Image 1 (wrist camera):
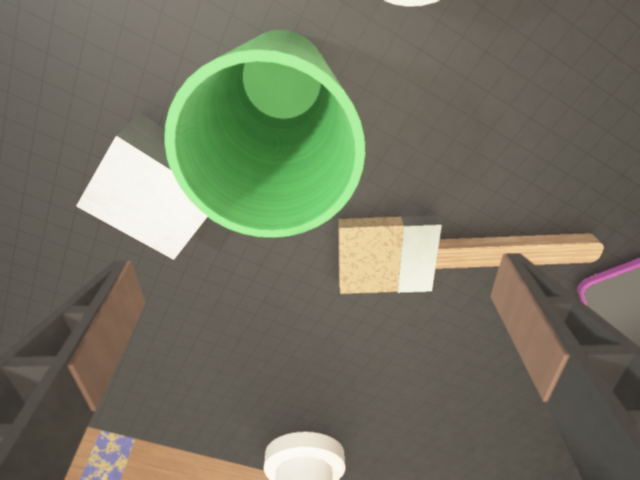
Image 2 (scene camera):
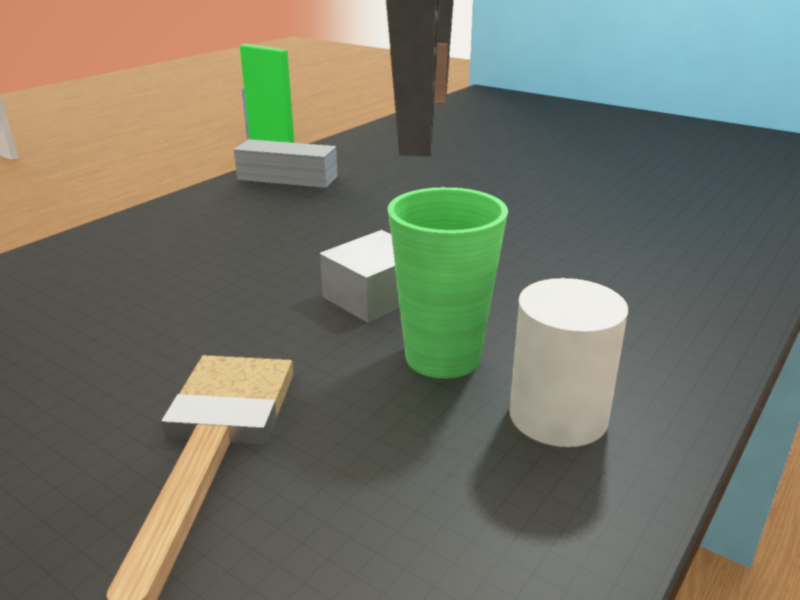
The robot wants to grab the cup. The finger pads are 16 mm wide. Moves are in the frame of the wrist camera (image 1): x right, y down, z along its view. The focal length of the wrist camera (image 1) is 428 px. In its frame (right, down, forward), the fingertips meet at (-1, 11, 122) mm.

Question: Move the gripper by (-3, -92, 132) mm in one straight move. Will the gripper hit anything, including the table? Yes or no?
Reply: Yes

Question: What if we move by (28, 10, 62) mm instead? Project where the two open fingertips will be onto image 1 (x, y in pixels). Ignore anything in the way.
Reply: (264, 292) and (502, 287)

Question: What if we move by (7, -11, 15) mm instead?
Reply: (178, 242) and (497, 236)

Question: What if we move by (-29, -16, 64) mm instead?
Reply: (133, 231) and (368, 227)

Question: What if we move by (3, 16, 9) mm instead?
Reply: (161, 332) and (494, 326)
